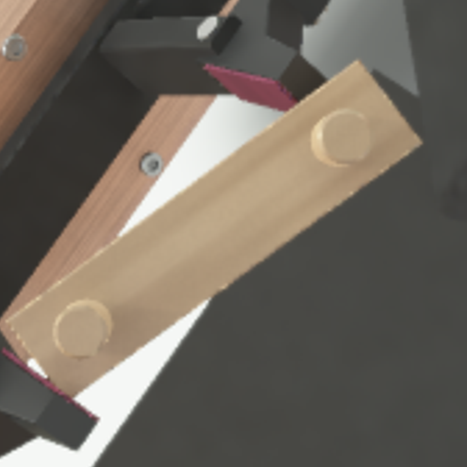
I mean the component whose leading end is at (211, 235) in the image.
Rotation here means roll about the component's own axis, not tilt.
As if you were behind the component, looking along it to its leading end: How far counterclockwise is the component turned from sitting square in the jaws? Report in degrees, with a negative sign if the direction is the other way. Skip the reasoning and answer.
18
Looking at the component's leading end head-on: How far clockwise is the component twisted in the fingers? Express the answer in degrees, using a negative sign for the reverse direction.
18
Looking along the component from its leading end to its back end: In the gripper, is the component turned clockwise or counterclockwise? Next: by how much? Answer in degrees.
18° clockwise
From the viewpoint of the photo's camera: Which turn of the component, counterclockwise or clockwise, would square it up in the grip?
counterclockwise
